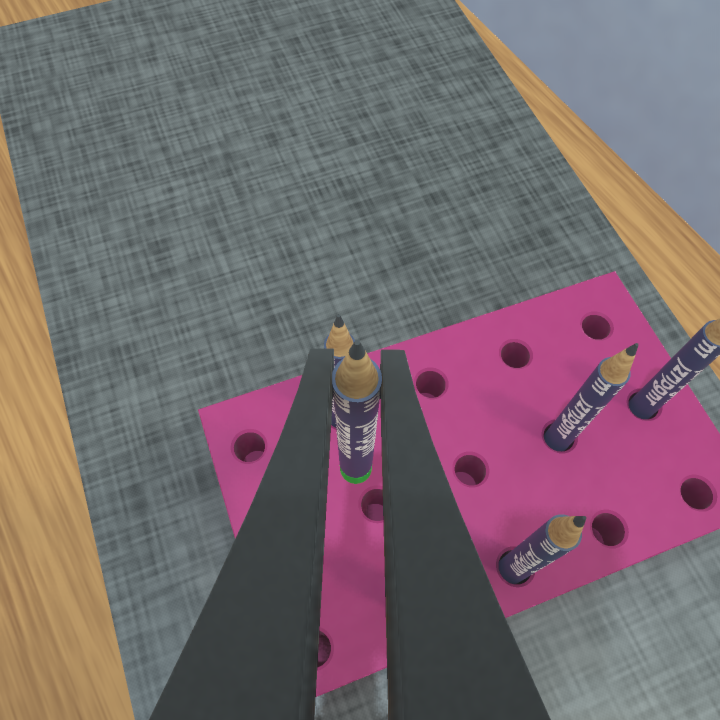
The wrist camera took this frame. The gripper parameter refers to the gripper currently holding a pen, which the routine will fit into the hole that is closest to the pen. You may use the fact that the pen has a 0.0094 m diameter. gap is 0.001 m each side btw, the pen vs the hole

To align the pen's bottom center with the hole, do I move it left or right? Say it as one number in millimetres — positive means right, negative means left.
8
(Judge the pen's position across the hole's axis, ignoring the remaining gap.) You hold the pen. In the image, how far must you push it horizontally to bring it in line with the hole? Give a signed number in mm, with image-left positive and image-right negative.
-8 mm
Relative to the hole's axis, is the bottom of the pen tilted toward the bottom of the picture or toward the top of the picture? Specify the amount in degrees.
up, 4.5°
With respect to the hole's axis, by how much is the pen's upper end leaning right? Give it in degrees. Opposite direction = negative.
-0.2
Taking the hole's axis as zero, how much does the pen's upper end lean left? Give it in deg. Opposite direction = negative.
0.2
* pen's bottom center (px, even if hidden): [355, 468]
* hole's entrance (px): [377, 504]
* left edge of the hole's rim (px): [361, 504]
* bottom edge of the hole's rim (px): [377, 520]
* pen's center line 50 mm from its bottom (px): [356, 421]
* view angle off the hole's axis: 13.9°
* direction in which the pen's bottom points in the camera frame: [-0.01, 0.37, 0.93]
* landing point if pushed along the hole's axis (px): [355, 500]
